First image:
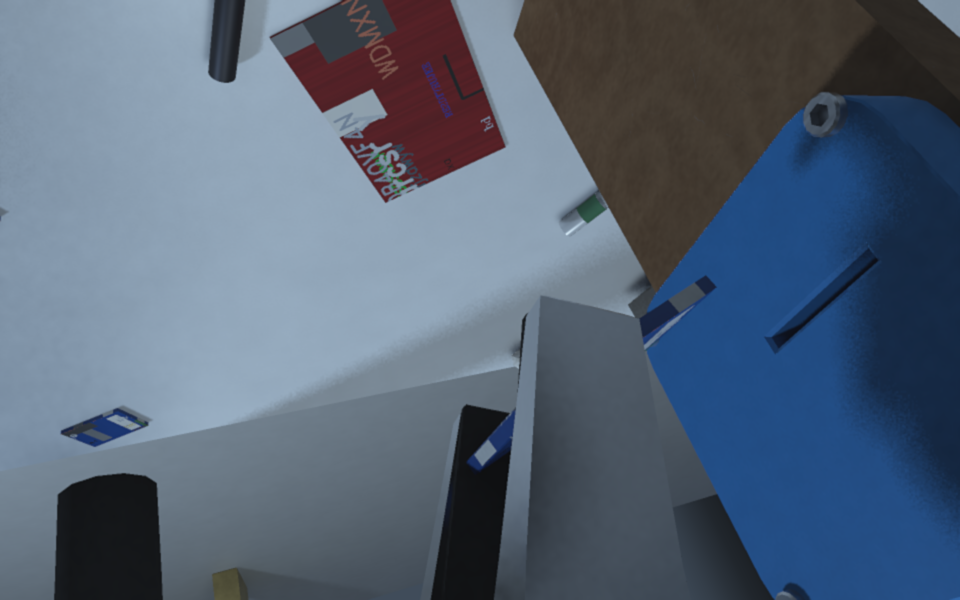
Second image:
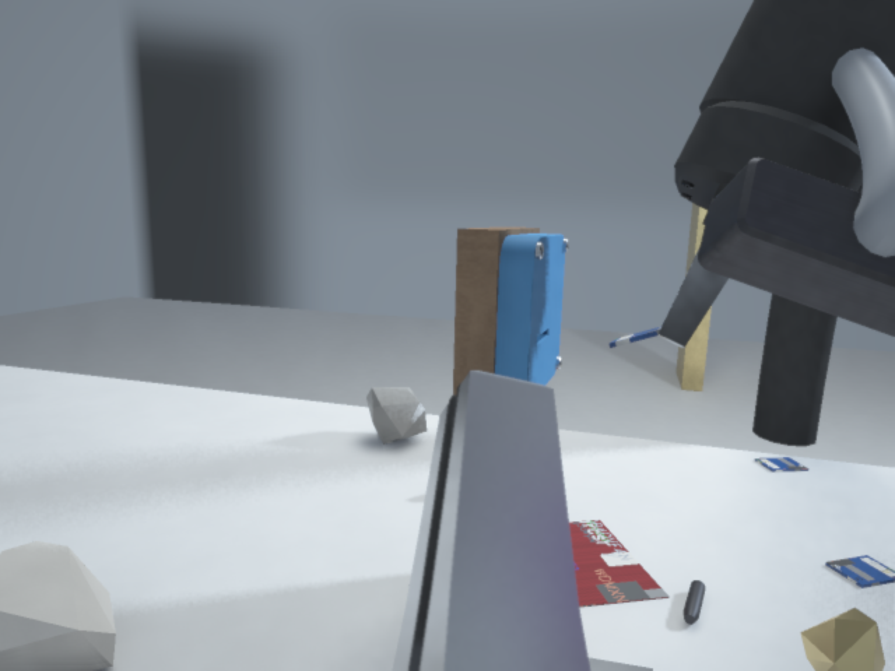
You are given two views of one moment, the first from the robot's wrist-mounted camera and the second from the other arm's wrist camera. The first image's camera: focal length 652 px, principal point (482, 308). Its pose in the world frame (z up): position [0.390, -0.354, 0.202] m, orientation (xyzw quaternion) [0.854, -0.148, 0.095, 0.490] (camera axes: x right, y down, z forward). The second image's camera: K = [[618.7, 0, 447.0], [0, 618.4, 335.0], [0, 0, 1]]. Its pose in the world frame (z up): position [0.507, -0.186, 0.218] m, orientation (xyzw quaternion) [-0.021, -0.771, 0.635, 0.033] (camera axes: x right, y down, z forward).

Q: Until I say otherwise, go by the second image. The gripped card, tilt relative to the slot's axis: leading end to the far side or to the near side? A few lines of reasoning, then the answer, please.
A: If it were straight, the gripped card would be seen about 85° from end-on
It's seen about 81° from end-on
Its rear end leans 85 - 81 = 4° to the near side, so its leading end points to the far side
Answer: Far side

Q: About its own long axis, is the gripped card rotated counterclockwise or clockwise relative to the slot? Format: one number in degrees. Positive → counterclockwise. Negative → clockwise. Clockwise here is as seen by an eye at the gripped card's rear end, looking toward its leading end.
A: -5

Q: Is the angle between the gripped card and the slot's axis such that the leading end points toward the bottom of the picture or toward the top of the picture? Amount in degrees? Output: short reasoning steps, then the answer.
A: Leading end at (613, 343)
10 mm back along its center line: (636, 337)
If it were straight, that would be at (637, 345)
The difference has a component of 8.3 px toward the top of the picture
At about 2.36 px/mm, that's 8.3 / 2.36 = 3.5 mm
Its rear end leans asin(3.5 / 10) = 20° that way, so its leading end points toward the bottom of the picture
Answer: Down, 20°

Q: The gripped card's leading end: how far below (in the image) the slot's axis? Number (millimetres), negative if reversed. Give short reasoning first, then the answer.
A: Leading end at (613, 343), slot at (542, 336)
Gap along the axis ≈ 30.6 mm
Pushed straight in, it lands at (542, 336)
Its miss has a component of 0.1 px toward the bottom of the picture
Scale that way ≈ 2.24 px/mm
Offset = 0.1 / 2.24 = 0.0 mm
Answer: 0.0
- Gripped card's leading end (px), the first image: (662, 325)
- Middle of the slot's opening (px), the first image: (816, 303)
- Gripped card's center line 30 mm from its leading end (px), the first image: (512, 428)
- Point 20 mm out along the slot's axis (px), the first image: (720, 317)
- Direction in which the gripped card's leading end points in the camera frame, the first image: [0.75, -0.39, 0.54]
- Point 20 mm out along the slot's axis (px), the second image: (588, 340)
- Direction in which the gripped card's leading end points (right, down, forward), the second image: [-0.88, 0.27, 0.39]
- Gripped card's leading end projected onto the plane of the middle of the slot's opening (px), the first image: (816, 302)

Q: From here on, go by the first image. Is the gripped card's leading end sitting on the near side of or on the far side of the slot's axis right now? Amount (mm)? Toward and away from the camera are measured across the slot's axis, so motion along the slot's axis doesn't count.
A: 0.0 mm
